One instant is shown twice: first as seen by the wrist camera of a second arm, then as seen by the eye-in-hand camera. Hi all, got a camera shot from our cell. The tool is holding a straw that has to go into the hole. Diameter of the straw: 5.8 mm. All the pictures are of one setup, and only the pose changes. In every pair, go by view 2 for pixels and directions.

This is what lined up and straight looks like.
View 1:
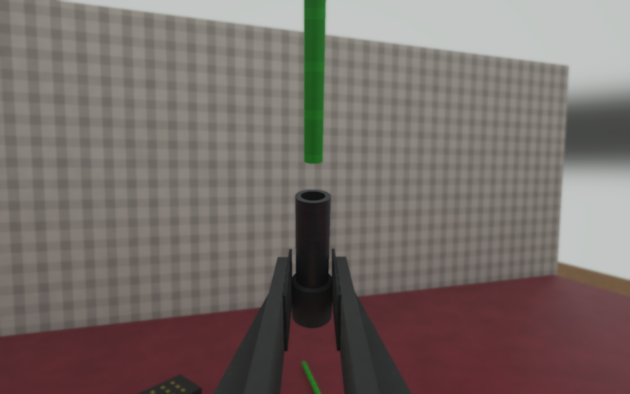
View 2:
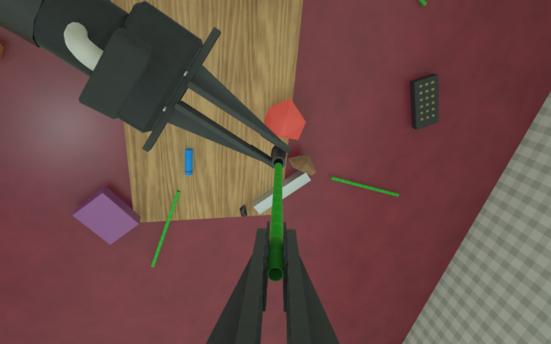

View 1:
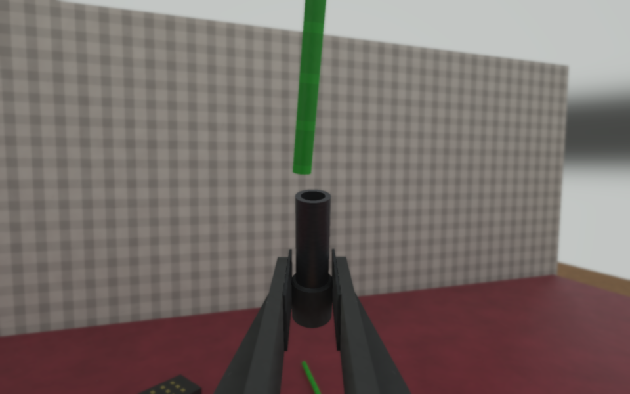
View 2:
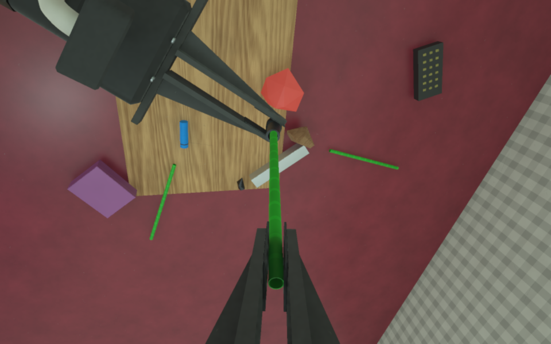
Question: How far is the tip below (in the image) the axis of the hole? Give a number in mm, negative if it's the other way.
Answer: -4
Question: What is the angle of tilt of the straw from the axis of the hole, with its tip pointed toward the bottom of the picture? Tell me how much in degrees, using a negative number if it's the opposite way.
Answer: -6
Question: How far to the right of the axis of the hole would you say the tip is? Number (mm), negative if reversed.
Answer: 1
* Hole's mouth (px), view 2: [272, 136]

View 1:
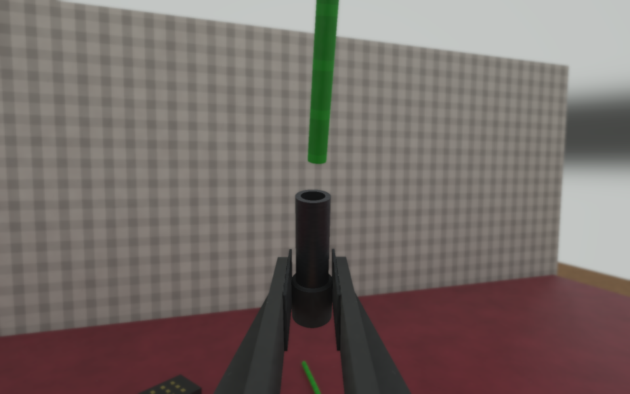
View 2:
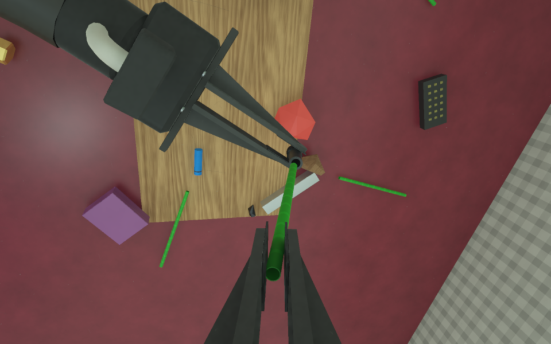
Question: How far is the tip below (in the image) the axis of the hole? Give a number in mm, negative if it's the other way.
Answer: 0
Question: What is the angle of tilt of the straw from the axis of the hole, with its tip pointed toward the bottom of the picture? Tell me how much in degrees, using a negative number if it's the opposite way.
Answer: 0
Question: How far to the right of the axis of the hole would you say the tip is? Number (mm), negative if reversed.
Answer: -2
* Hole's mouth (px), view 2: [295, 163]

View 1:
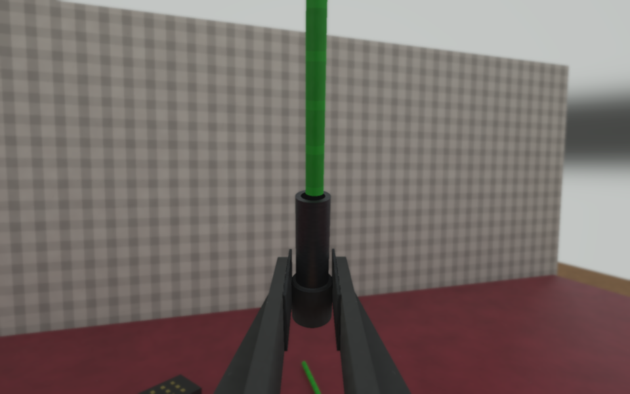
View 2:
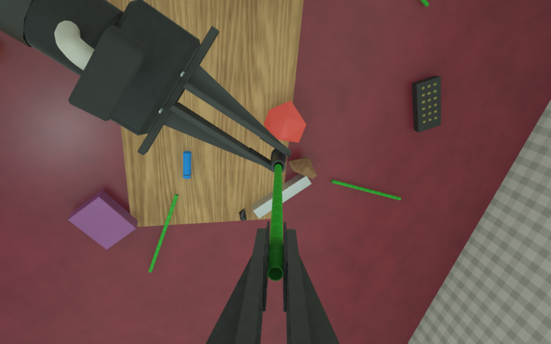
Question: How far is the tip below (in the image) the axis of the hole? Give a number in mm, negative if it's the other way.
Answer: 0
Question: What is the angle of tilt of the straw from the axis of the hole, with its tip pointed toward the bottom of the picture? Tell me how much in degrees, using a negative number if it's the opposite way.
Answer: 0
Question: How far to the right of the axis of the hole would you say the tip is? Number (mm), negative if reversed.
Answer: 0
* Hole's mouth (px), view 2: [278, 166]

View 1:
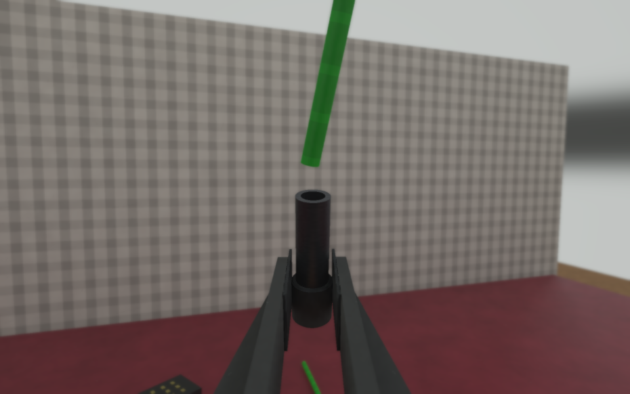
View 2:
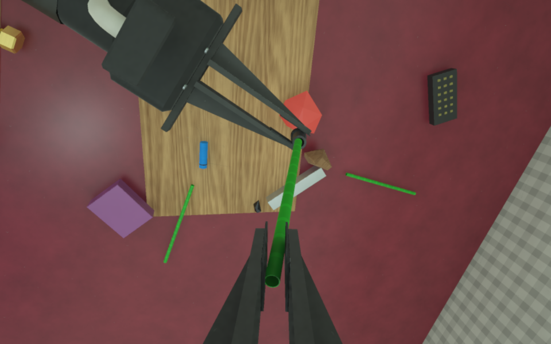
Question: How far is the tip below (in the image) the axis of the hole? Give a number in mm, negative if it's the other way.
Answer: -2
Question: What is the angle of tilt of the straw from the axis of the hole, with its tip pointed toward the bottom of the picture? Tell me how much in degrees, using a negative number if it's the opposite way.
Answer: -10
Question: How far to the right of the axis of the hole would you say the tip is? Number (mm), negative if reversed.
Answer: -1
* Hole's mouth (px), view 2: [299, 142]

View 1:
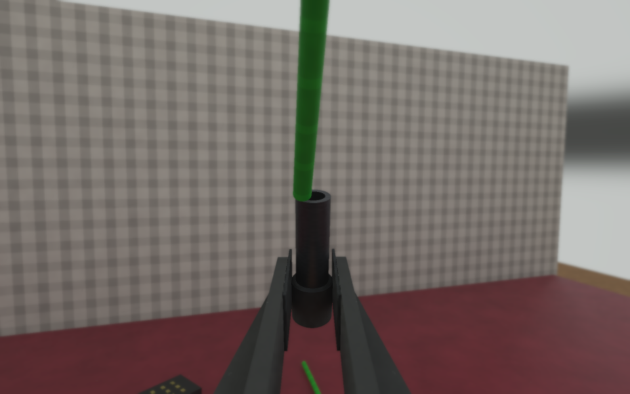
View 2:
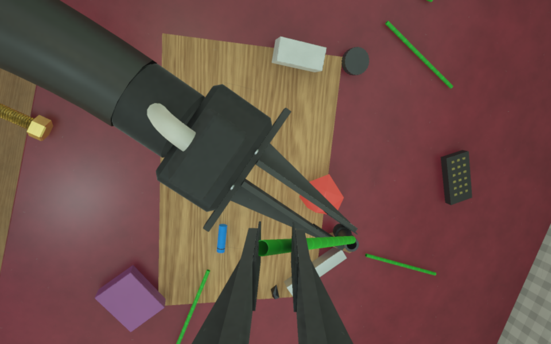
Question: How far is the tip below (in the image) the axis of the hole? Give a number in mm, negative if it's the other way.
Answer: -4
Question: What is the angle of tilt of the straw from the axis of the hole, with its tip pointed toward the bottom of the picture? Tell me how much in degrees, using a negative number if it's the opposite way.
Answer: 12
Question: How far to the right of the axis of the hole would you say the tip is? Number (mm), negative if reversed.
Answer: 0
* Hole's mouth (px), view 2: [351, 244]
